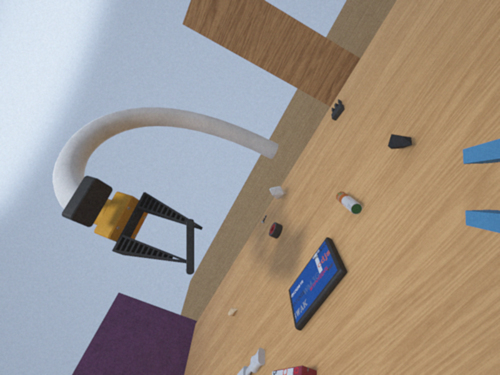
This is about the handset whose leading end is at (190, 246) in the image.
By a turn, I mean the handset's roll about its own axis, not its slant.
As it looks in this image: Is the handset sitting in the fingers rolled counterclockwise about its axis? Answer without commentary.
yes

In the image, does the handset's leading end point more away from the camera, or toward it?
toward
